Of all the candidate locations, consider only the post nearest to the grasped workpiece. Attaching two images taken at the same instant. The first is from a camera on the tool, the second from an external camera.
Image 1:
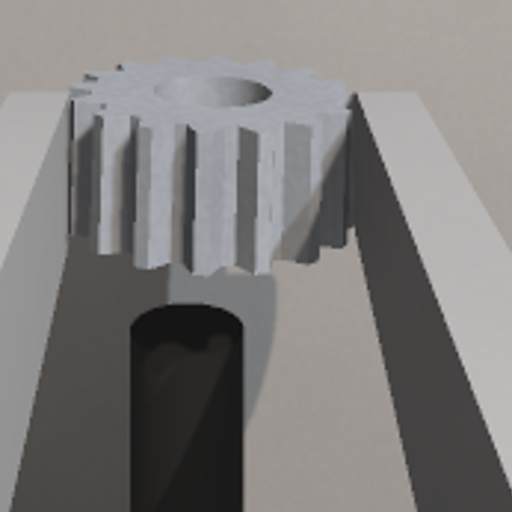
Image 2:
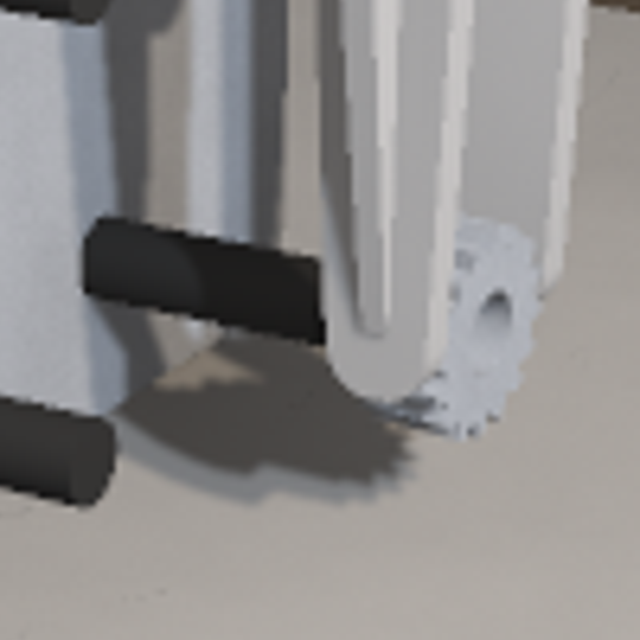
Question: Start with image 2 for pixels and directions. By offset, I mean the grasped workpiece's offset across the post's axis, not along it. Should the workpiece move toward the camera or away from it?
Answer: away

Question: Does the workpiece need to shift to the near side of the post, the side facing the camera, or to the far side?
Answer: far

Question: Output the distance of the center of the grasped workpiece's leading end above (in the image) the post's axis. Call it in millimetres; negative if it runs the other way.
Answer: 0.8

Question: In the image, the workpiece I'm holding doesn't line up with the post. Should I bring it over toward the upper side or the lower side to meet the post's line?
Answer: lower
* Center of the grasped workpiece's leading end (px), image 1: [209, 218]
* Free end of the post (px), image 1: [187, 328]
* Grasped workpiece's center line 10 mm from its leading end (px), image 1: [212, 98]
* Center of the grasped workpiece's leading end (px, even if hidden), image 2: [405, 313]
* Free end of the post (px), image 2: [333, 305]
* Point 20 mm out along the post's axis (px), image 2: [493, 338]
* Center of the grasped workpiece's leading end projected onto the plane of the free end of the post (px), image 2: [325, 296]
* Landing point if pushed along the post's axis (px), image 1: [209, 337]
